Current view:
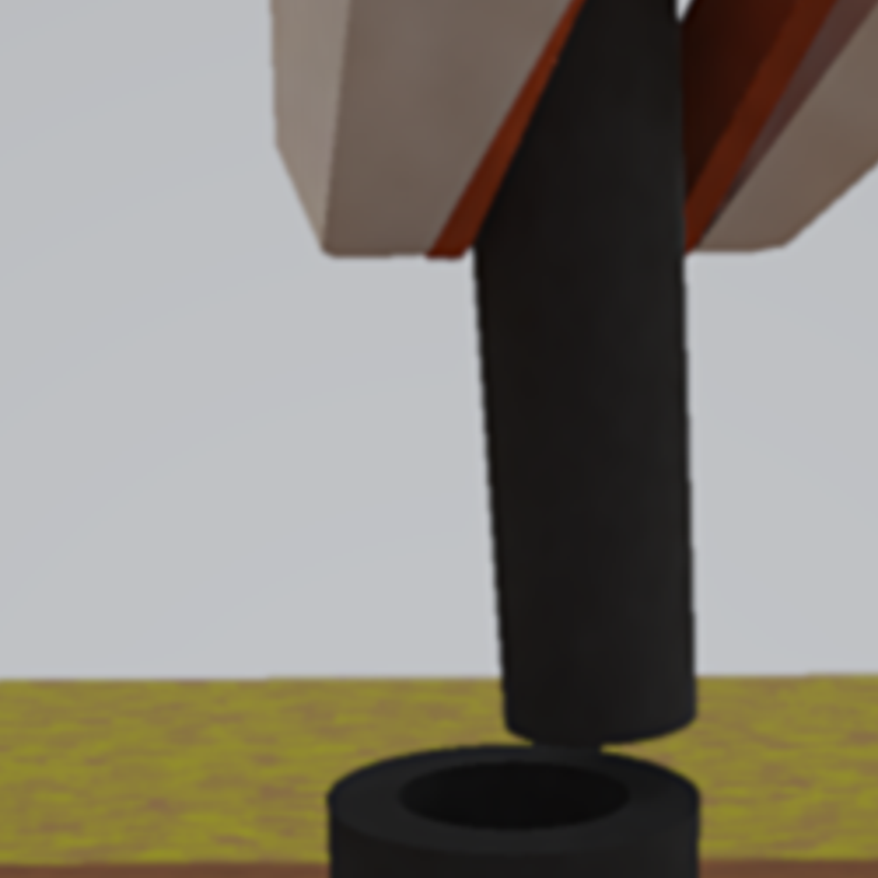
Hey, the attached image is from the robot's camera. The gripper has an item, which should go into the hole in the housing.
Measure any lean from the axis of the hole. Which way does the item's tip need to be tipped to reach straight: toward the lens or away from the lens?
Toward the lens, by 2°.

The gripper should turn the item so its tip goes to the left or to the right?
So the tip goes to the left.

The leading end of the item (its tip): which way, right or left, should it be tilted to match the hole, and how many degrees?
Left, 4°

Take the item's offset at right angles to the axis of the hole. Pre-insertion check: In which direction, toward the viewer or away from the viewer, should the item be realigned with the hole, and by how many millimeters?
Toward the viewer, 2.8 mm

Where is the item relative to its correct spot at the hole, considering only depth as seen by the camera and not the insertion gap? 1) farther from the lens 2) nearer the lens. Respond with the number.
1

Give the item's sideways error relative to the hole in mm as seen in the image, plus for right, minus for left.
+3.4 mm

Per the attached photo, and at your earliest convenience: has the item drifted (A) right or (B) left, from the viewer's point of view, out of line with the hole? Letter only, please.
A

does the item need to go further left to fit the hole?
yes
